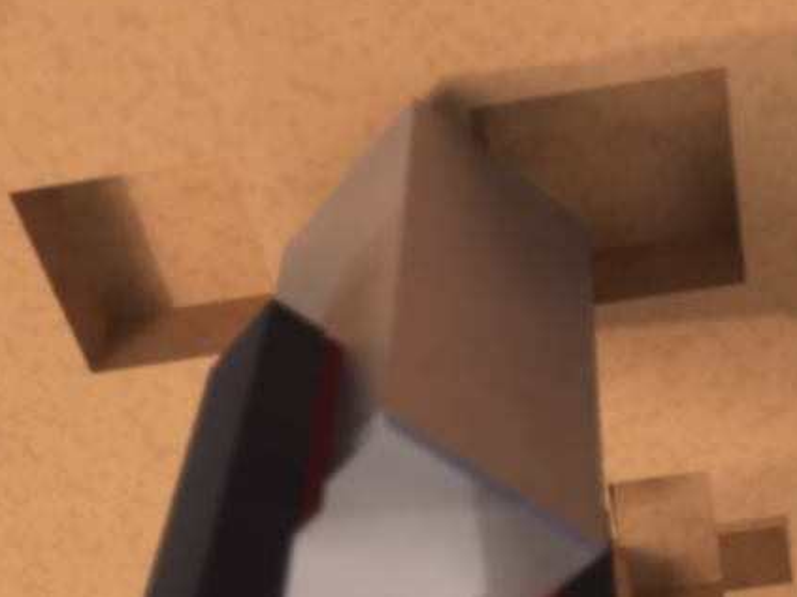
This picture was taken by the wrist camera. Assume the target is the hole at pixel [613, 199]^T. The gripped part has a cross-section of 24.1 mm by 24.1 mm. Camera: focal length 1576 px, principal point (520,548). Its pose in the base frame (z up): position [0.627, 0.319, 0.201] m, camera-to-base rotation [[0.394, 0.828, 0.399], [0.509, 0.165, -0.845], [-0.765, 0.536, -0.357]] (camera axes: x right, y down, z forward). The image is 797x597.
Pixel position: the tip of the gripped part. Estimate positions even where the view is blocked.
(435,233)
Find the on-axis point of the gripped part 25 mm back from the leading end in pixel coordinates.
(425,371)
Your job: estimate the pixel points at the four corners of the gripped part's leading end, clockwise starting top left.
(415,102), (578,222), (452,348), (293,244)
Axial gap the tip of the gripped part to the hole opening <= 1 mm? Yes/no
No
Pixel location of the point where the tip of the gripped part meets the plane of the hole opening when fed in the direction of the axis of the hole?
(436,218)
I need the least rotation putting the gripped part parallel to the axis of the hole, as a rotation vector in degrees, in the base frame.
[0, 0, 0]
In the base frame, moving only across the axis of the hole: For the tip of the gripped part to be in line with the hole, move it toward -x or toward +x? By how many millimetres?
5.7 mm +x
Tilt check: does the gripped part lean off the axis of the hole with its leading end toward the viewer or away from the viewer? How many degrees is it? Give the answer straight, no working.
0°
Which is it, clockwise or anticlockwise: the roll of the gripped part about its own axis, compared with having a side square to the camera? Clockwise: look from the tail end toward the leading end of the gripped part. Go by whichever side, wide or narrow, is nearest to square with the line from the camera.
Clockwise
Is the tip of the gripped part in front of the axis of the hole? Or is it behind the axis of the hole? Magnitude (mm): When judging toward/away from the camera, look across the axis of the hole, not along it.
2.3 mm behind
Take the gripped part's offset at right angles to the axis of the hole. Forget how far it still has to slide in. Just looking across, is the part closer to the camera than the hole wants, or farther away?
farther away
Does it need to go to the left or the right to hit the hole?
right
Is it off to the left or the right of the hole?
left
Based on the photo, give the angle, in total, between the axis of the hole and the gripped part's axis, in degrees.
0
